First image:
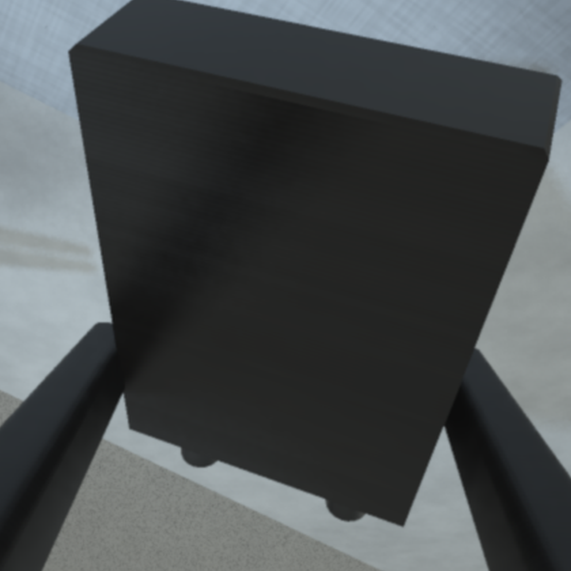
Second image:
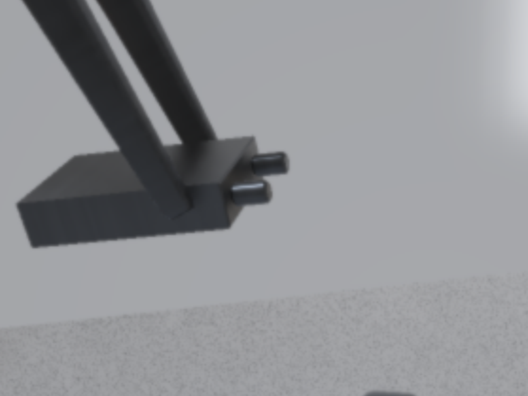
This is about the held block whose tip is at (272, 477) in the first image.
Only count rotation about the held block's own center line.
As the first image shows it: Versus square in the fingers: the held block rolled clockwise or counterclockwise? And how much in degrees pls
clockwise, 17°
